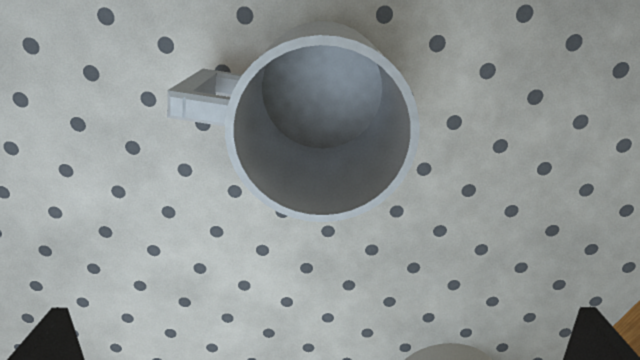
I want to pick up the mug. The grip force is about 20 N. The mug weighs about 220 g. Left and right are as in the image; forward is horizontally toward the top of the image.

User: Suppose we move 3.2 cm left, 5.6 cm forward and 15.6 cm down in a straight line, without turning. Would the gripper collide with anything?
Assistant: Yes
